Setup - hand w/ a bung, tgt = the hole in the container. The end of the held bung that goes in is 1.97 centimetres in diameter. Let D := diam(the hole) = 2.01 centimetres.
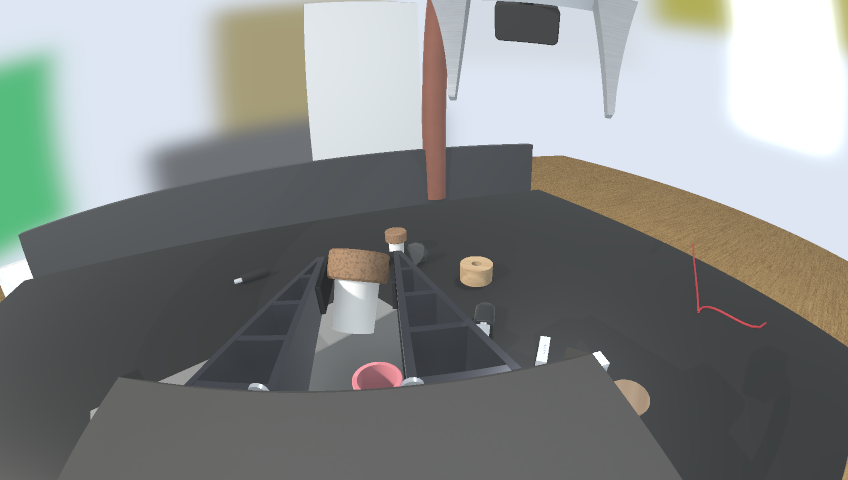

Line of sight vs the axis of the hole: 44°
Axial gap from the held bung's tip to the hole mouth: 2.9 cm
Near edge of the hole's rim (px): [380, 393]
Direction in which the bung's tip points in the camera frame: [-0.08, 0.99, -0.14]
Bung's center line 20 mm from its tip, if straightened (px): [346, 292]
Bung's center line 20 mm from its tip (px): [356, 285]
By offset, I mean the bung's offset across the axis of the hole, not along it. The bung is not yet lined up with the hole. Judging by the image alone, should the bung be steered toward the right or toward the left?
Toward the right
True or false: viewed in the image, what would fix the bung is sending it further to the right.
True
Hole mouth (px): [377, 378]
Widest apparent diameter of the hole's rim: 41 px
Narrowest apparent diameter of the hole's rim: 29 px
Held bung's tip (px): [353, 330]
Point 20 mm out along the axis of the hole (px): [371, 349]
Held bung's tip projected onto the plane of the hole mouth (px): [362, 375]
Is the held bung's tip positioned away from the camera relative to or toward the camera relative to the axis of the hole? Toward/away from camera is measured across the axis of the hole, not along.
Away
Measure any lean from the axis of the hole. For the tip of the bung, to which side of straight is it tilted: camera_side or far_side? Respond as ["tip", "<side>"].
["tip", "camera_side"]
